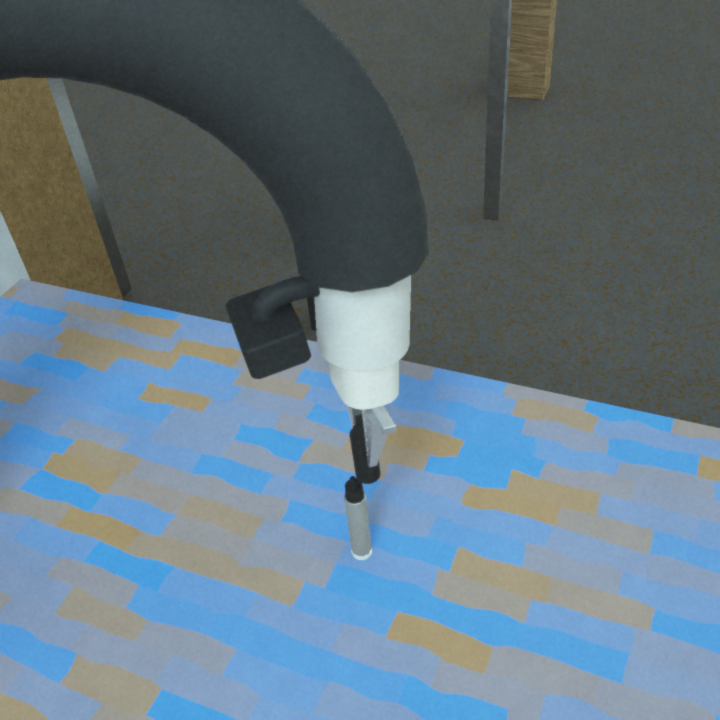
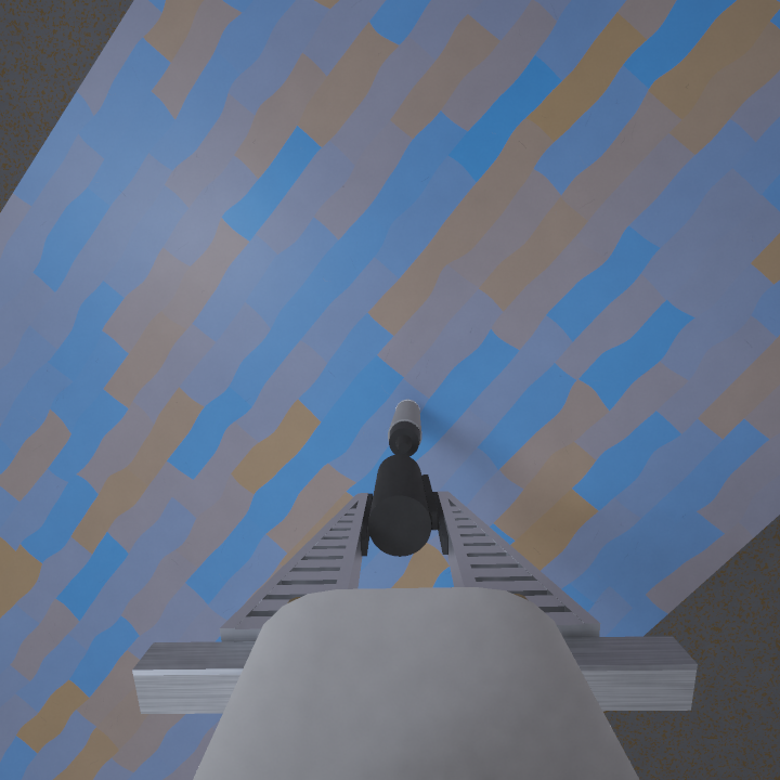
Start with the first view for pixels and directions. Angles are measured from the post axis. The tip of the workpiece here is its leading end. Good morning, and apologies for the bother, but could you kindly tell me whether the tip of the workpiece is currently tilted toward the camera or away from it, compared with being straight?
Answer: Toward
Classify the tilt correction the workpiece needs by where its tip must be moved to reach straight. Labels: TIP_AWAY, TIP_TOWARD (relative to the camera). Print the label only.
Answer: TIP_AWAY
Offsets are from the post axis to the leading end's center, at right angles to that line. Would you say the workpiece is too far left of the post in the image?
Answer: No
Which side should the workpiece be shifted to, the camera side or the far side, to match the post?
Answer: The camera side, 1.1 mm.
